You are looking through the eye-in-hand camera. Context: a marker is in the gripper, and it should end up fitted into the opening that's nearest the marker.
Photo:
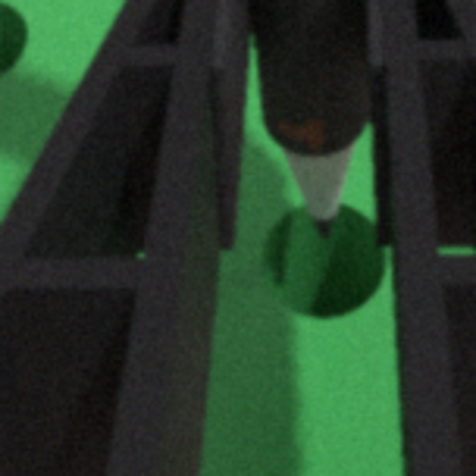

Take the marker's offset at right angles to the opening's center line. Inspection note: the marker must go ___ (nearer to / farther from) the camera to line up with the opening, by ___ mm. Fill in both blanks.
Nearer to, 1.7 mm
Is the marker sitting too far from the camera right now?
Yes
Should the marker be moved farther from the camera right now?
No
